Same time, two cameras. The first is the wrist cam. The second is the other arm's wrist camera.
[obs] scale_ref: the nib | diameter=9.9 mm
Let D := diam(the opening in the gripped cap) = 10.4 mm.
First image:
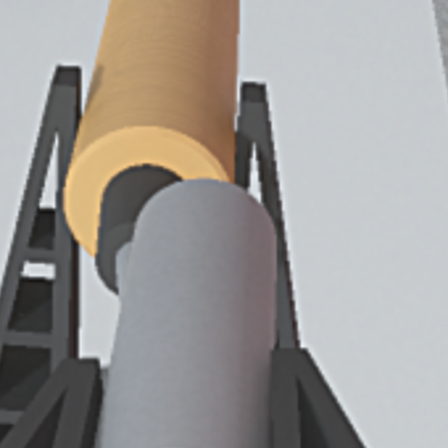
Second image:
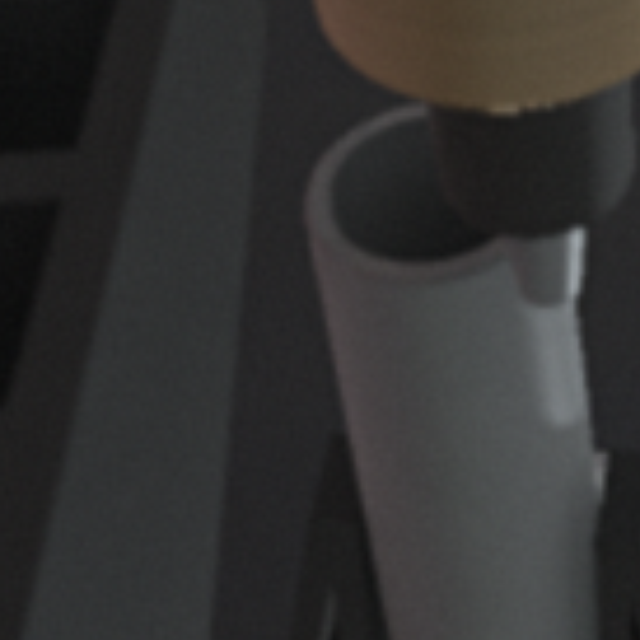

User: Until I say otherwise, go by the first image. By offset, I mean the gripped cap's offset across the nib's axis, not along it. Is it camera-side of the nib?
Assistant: Yes.
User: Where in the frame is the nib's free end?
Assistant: (135, 304)
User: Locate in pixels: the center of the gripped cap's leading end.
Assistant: (205, 241)
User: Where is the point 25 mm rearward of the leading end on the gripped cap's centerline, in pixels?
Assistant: (189, 400)
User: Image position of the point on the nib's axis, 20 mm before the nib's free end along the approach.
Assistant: (118, 431)
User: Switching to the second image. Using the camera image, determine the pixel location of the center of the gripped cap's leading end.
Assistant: (431, 186)
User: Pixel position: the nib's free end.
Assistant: (548, 284)
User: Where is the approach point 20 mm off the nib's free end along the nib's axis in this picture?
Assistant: (577, 552)
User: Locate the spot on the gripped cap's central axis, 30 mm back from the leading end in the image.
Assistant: (493, 567)
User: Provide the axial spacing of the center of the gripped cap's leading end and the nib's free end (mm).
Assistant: 0.3 mm
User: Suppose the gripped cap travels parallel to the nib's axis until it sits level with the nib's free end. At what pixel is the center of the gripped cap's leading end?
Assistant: (430, 182)
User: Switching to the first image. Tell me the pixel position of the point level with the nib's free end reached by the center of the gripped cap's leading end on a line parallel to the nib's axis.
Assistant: (205, 239)
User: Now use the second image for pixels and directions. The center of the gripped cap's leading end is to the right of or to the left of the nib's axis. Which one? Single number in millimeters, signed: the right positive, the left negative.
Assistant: -5.1
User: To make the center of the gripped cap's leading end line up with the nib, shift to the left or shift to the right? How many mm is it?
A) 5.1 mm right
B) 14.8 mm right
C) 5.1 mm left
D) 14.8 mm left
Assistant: A
